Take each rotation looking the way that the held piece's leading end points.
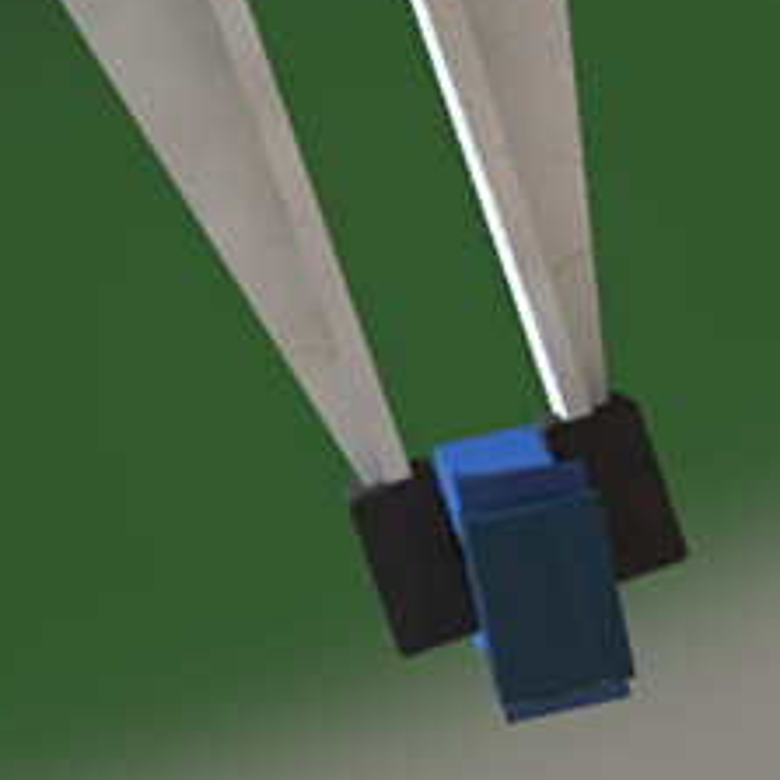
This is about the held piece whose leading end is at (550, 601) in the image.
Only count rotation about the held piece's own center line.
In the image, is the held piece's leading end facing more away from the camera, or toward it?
Toward
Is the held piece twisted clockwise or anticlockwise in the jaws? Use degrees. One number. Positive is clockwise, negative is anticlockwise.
-7
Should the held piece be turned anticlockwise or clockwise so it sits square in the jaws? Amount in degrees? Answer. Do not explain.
Clockwise, 7 degrees
